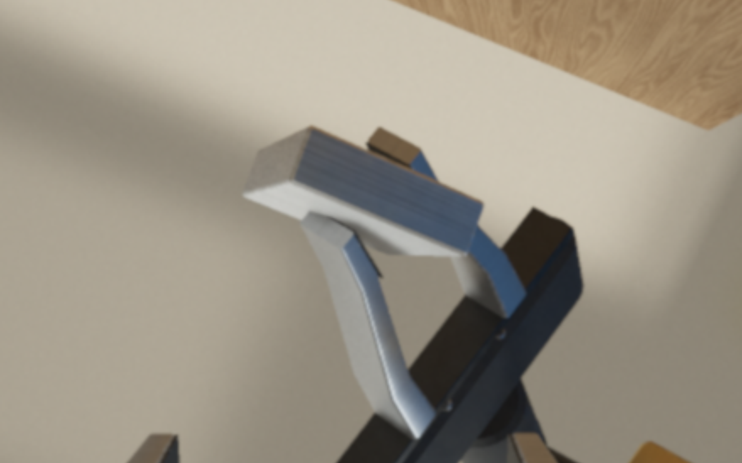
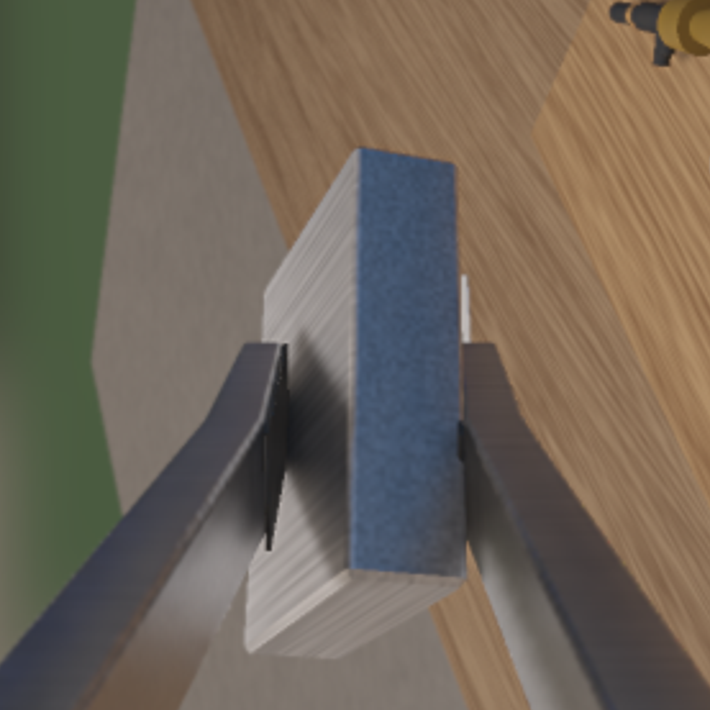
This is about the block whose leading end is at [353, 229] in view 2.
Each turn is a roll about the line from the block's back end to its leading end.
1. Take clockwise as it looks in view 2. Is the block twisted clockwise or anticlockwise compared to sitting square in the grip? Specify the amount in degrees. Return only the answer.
19° clockwise
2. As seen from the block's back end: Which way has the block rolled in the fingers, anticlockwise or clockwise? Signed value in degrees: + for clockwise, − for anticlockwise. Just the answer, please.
19
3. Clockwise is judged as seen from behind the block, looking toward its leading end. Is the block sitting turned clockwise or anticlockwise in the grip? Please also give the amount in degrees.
19° clockwise
